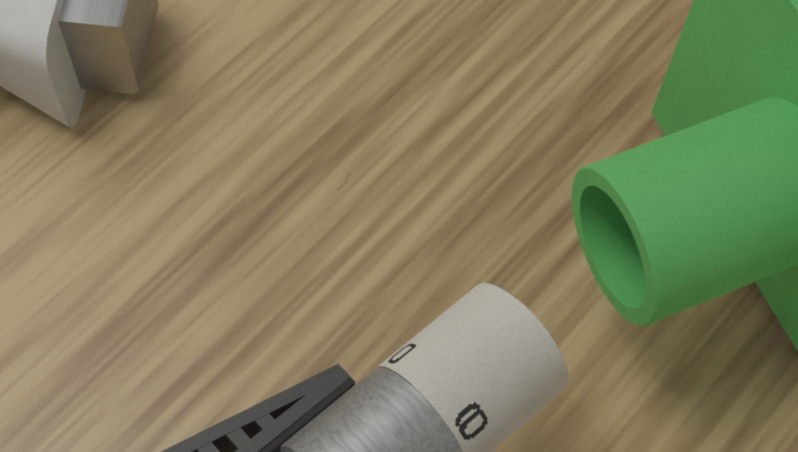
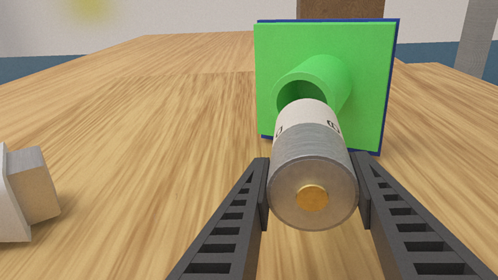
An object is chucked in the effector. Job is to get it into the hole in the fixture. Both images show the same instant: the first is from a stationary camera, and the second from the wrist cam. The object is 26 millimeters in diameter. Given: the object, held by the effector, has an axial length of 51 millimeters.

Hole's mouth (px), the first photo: x=611, y=247
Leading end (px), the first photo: x=521, y=335
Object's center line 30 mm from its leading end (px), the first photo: x=406, y=433
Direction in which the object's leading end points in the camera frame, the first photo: [0.74, -0.57, 0.34]
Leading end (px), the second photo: x=306, y=127
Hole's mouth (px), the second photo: x=301, y=105
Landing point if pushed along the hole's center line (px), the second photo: x=321, y=108
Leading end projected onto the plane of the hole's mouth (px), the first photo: x=635, y=290
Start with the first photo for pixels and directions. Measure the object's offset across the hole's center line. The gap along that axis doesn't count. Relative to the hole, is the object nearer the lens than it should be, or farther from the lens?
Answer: Nearer
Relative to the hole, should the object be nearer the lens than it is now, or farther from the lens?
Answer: Farther
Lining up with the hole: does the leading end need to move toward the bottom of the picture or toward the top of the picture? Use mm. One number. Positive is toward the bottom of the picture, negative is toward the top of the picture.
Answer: -9.7
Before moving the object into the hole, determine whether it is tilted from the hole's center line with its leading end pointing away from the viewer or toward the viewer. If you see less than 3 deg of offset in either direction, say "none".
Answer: Away
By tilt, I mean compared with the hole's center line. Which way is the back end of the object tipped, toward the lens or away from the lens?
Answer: Toward the lens
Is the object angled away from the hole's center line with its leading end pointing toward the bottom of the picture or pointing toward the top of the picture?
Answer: Up
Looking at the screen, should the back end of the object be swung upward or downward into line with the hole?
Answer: upward
